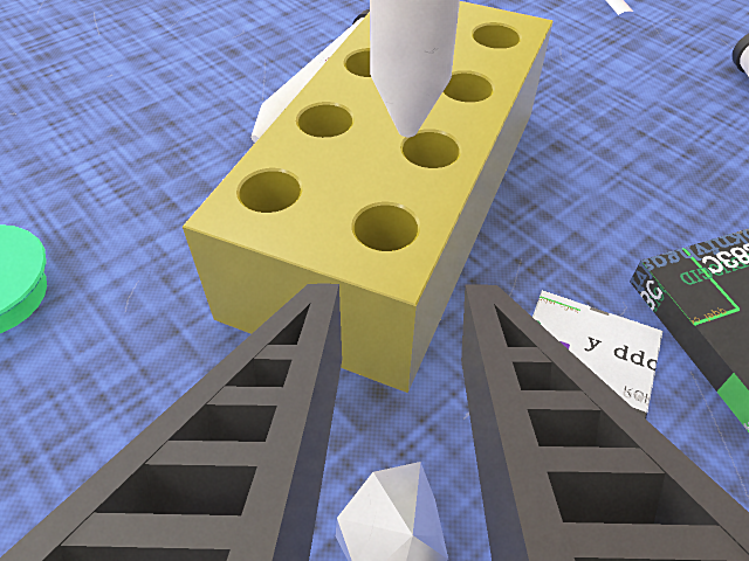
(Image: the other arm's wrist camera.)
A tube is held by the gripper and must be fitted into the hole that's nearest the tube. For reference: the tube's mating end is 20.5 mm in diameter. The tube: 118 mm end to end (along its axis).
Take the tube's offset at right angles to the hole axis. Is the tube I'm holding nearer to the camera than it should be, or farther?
It's nearer than it should be.
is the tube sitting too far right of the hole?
yes
